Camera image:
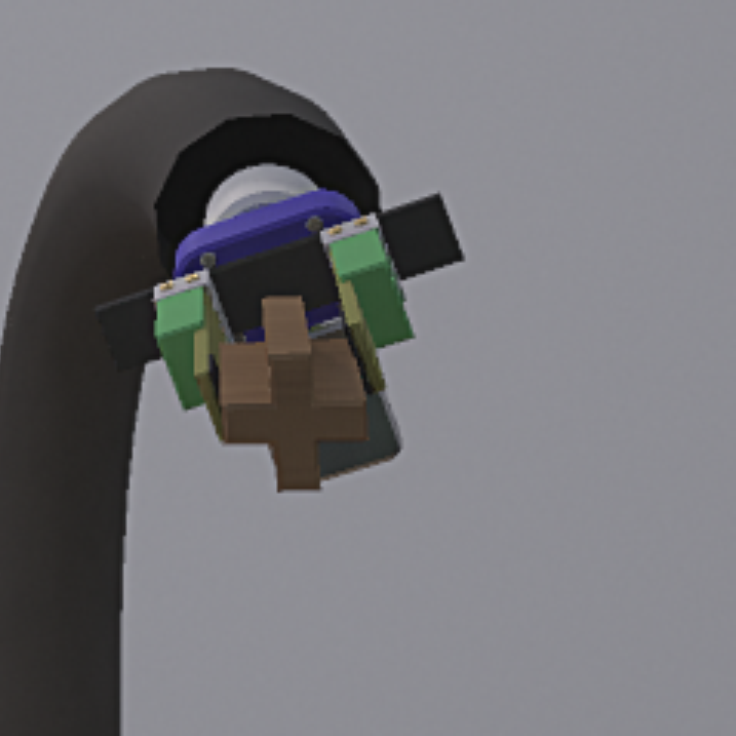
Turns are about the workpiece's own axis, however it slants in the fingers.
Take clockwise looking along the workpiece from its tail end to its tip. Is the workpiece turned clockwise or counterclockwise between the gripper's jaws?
counterclockwise
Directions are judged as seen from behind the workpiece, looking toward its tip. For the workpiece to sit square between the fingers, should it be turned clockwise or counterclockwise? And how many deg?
clockwise, 16°
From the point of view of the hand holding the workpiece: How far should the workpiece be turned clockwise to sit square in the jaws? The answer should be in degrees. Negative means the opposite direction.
+16
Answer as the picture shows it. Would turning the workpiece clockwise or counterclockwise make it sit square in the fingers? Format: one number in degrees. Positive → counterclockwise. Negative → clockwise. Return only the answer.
+16
